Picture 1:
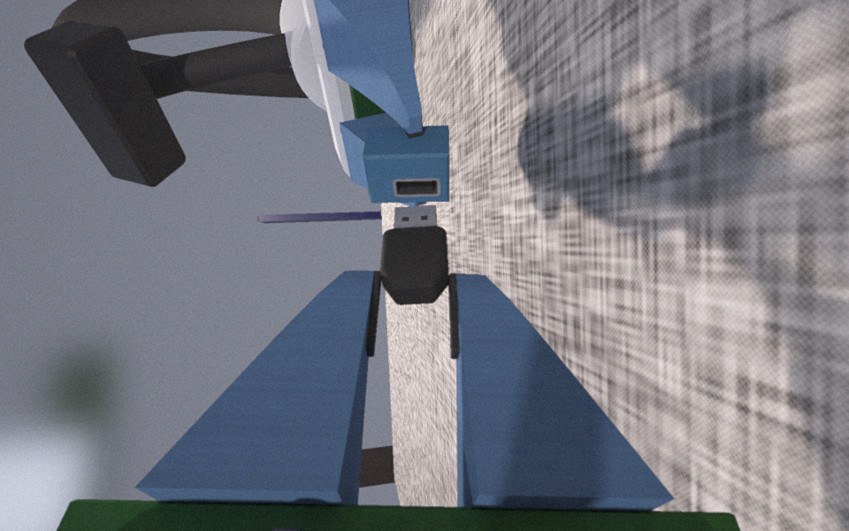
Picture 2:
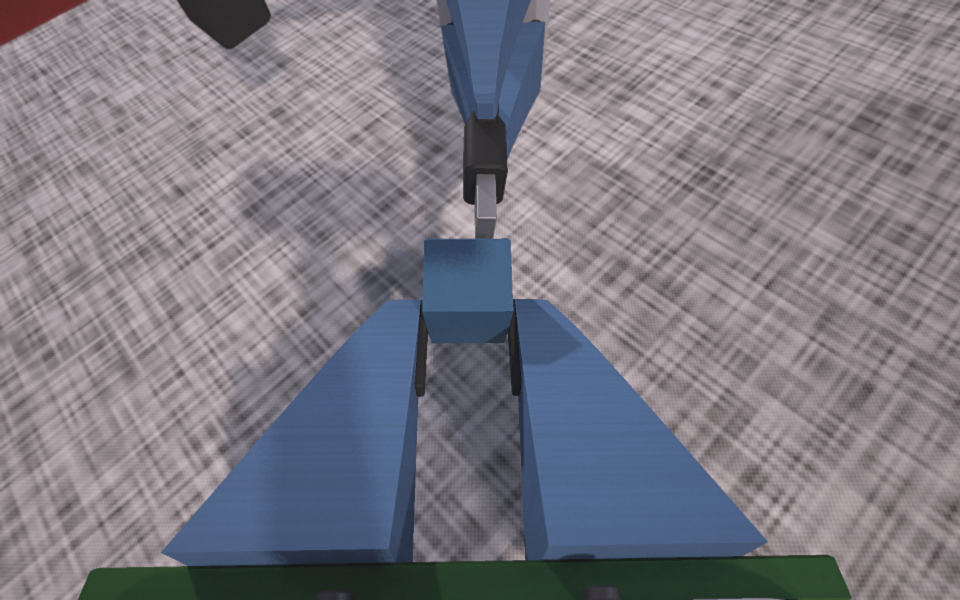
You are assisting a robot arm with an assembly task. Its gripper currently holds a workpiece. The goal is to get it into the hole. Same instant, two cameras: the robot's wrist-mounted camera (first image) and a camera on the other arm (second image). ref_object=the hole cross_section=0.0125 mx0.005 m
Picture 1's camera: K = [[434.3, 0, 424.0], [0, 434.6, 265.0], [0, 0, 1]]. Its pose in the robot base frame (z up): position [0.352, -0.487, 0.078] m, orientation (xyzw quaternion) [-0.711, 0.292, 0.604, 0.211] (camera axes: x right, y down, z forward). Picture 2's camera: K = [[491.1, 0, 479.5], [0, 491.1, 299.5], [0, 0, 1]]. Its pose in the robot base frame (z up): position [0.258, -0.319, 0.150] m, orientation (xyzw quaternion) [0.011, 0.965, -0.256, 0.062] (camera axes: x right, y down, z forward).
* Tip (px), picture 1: [415, 211]
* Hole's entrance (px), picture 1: [416, 187]
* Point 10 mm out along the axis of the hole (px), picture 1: [415, 209]
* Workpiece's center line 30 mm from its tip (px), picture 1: [414, 291]
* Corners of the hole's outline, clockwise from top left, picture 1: [395, 181], [437, 180], [437, 193], [396, 194]
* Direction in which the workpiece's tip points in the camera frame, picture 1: [-0.01, -0.74, 0.68]
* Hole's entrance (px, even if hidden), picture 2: [478, 265]
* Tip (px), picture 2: [485, 230]
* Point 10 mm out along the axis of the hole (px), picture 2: [478, 226]
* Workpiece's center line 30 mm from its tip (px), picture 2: [483, 128]
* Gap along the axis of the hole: 8.9 mm
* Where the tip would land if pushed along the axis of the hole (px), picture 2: [486, 265]
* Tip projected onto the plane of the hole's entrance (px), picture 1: [416, 192]
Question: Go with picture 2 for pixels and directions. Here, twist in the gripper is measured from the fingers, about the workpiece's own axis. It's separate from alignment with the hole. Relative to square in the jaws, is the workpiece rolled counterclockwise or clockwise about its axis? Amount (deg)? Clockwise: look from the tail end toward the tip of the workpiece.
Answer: Counterclockwise, 6.7°
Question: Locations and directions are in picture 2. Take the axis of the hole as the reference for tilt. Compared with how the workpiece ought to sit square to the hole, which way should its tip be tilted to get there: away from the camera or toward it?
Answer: Away from the camera
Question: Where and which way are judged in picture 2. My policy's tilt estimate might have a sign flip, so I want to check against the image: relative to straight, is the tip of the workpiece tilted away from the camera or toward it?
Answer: The tip is tilted toward the camera.
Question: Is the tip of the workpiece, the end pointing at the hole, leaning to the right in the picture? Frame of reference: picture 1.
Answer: No
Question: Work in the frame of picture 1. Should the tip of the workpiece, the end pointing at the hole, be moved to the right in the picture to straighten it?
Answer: Yes
